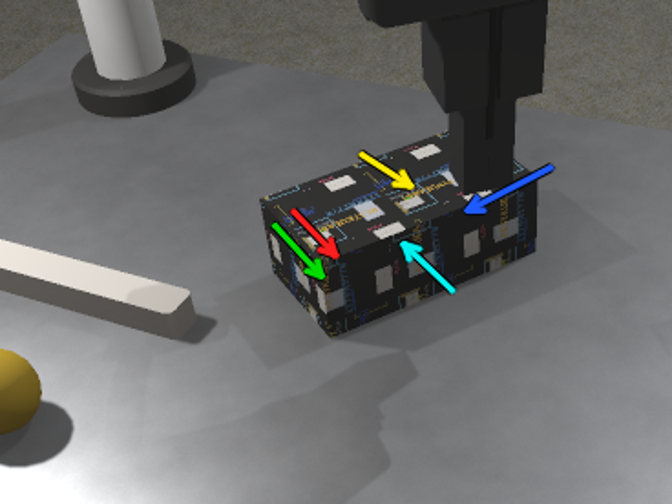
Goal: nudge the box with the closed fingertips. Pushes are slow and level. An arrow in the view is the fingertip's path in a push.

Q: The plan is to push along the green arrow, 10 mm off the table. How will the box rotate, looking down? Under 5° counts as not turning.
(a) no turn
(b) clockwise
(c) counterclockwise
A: c
